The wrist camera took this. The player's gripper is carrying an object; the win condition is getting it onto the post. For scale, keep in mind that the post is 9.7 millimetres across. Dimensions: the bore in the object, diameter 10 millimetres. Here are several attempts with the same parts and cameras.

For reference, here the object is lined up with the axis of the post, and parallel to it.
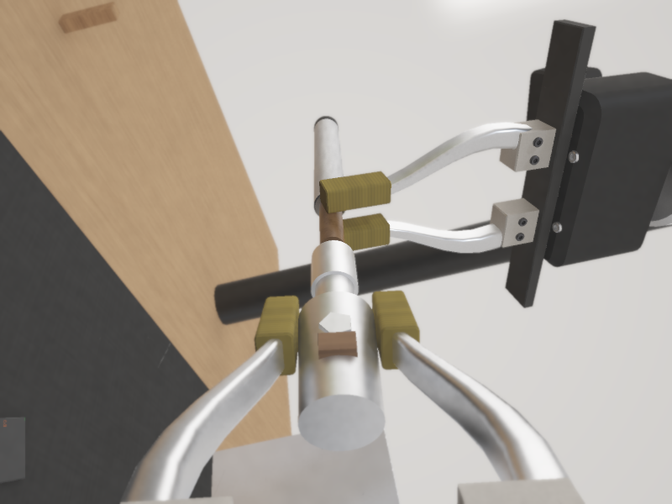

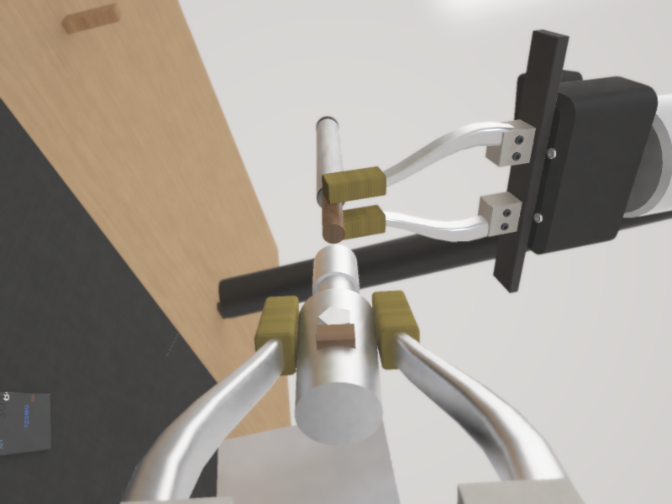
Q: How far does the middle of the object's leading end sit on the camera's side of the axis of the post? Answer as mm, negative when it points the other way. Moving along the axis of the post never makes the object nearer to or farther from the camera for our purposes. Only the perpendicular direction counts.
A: 5.0

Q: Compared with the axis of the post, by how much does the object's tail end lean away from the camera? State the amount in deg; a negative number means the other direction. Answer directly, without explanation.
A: -4

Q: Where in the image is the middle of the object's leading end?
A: [335, 263]

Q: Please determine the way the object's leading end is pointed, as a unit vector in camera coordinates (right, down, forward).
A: [-0.01, -0.48, 0.87]

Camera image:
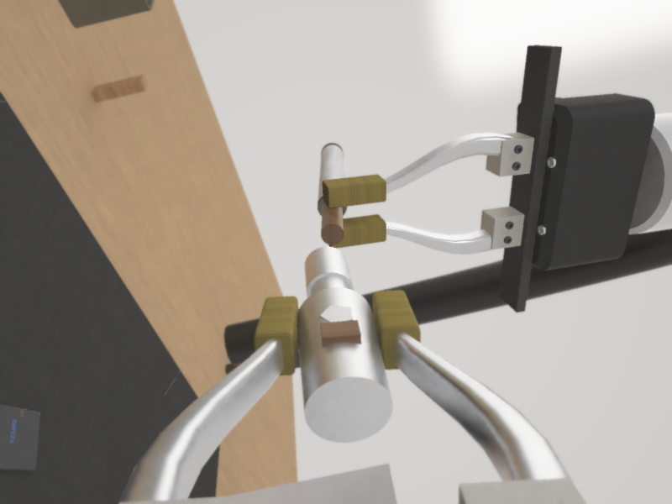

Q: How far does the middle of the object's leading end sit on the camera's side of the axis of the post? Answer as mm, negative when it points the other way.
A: -0.2

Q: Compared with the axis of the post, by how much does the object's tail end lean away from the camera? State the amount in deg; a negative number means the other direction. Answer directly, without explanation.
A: 2

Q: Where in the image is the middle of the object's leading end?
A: [325, 265]

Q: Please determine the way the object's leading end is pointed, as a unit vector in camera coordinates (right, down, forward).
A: [-0.09, -0.46, 0.88]

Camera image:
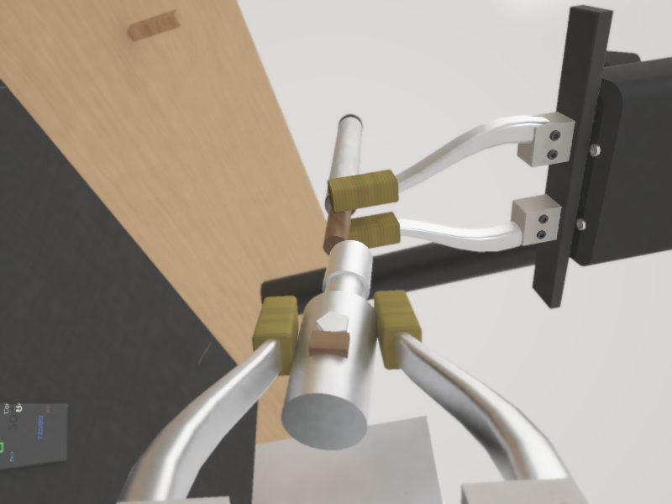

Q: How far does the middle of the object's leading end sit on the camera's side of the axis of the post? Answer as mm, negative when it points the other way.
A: 1.0

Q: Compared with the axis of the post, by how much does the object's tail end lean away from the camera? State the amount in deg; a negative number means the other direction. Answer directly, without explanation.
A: 0

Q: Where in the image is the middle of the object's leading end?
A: [351, 258]

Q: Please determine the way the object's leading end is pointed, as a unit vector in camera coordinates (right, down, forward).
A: [0.12, -0.54, 0.83]

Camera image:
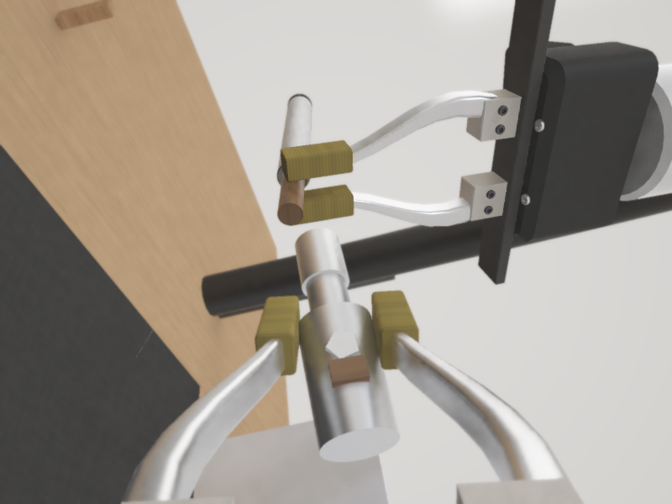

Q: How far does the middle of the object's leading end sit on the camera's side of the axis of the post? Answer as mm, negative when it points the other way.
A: -3.8

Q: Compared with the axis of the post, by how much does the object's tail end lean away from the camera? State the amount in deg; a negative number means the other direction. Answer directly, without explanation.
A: 14

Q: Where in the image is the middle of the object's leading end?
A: [316, 243]

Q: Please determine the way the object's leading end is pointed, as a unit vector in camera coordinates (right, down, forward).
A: [-0.18, -0.73, 0.65]
